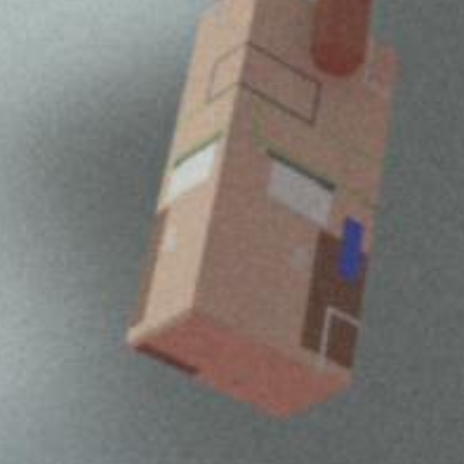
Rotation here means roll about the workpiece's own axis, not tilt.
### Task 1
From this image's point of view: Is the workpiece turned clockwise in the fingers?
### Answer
Yes

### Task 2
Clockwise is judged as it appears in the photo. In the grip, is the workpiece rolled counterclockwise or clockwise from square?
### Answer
Clockwise

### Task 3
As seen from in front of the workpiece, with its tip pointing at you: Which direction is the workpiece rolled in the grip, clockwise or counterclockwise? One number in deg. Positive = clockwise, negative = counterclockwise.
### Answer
6.0

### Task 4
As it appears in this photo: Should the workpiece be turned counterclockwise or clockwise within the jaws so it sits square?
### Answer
Counterclockwise
